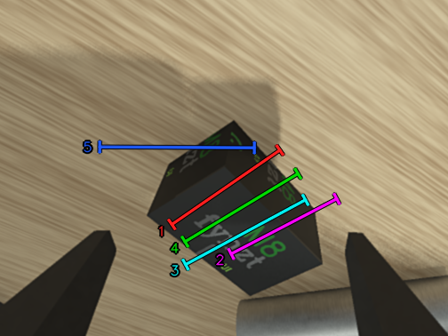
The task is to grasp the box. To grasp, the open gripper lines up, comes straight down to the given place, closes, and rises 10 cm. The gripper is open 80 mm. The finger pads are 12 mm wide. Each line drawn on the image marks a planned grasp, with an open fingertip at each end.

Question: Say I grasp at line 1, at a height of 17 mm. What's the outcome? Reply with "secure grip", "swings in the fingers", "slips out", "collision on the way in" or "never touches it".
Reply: secure grip
